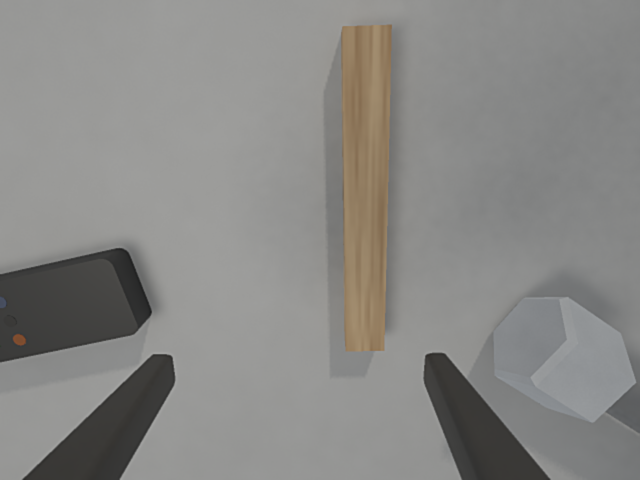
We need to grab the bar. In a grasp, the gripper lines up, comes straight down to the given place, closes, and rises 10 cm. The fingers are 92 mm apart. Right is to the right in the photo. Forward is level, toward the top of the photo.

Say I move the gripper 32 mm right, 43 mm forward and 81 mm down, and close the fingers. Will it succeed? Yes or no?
Yes

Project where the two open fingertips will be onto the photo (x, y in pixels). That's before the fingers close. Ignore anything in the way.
(280, 206) and (454, 205)

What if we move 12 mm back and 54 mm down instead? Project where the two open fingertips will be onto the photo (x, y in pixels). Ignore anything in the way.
(215, 324) and (396, 324)

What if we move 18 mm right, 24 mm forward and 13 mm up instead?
(206, 328) and (495, 327)

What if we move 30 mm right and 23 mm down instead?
(264, 336) and (482, 335)

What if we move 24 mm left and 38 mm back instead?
(124, 450) and (355, 450)

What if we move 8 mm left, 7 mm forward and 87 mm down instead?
(214, 266) and (374, 265)

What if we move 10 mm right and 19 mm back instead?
(206, 410) and (447, 409)

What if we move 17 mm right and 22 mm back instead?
(224, 417) and (464, 416)
